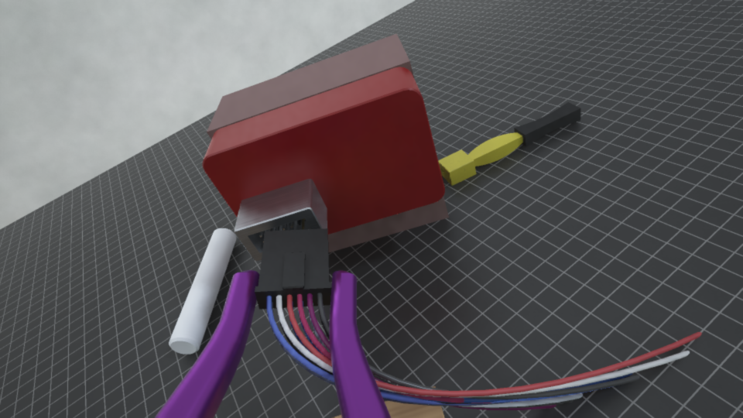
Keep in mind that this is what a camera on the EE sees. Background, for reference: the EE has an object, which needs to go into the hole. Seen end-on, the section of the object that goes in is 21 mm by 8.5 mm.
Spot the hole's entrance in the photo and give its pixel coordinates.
[281, 236]
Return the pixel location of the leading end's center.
[297, 237]
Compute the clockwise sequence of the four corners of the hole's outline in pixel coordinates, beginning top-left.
[247, 235], [304, 218], [314, 236], [259, 253]
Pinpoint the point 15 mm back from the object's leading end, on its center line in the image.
[296, 271]
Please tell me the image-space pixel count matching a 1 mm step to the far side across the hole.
2.1
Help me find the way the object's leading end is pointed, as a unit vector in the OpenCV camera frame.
[-0.09, -0.69, 0.72]
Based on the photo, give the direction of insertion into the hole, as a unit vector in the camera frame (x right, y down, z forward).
[-0.08, -0.63, 0.77]
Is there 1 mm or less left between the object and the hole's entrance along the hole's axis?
no
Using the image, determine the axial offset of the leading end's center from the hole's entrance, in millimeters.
4
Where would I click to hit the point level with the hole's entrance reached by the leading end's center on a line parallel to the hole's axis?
[298, 230]
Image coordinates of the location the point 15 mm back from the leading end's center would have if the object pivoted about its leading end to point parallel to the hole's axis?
[295, 269]
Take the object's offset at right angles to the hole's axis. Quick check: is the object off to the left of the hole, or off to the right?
It's off to the right.
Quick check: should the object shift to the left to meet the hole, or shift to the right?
It should shift to the left.
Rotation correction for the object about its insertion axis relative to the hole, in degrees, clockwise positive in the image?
-19
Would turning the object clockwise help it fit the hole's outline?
No.
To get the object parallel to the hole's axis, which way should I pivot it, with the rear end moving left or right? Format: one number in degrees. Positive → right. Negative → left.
-1
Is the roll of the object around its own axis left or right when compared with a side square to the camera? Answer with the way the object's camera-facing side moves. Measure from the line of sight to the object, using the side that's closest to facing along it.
left
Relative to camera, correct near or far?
Far
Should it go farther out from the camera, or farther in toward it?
Farther out from the camera, 3 mm.
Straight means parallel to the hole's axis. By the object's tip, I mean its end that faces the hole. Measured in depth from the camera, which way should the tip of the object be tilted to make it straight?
Away from the camera
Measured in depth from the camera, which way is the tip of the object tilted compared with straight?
Toward the camera
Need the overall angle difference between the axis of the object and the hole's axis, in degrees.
4
